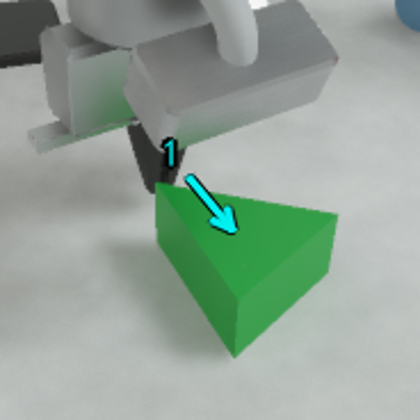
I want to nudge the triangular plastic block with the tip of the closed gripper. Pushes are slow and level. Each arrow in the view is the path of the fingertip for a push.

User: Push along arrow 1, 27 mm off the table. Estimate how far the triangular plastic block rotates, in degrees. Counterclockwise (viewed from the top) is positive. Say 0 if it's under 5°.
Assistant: 22
